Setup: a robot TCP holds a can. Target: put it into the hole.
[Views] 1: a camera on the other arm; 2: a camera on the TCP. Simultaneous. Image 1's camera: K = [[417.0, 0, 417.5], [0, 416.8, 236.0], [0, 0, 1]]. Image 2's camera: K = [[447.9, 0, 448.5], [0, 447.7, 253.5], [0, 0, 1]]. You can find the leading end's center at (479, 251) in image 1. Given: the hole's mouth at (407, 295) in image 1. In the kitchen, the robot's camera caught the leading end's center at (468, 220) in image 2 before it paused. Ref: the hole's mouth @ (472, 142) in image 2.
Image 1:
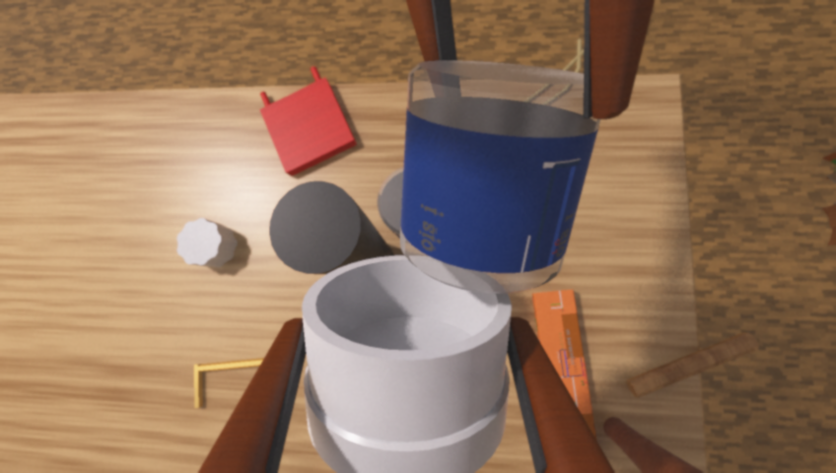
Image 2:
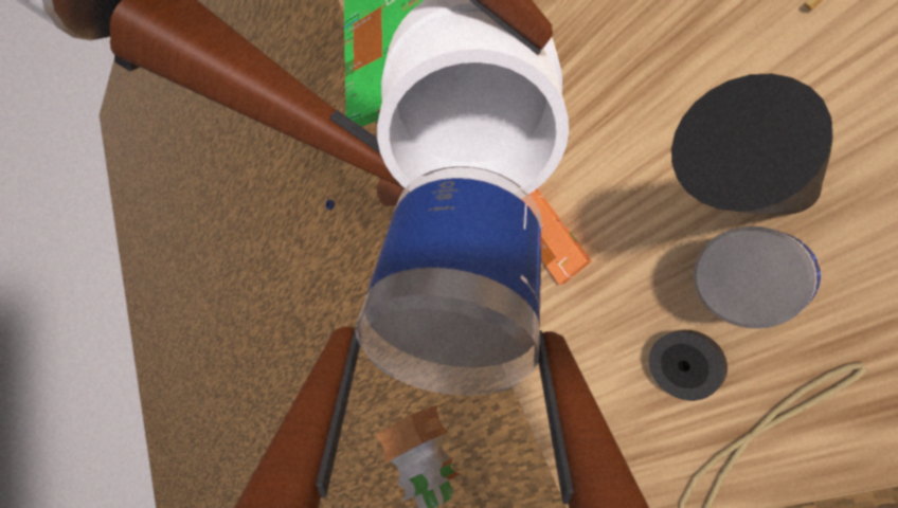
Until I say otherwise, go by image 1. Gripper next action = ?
Swing the can's back end 4° left and 7° to the far side, pivoting on its leading end. Shift the can 19 mm left and 14 mm to the near side. Then push it straight in.
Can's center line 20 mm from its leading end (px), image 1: (489, 183)
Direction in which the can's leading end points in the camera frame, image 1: [-0.06, 0.88, 0.46]
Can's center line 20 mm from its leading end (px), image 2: (459, 270)
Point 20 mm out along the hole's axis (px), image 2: (473, 191)
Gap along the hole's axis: 7 mm
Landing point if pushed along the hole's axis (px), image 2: (468, 203)
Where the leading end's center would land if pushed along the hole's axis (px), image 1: (477, 275)
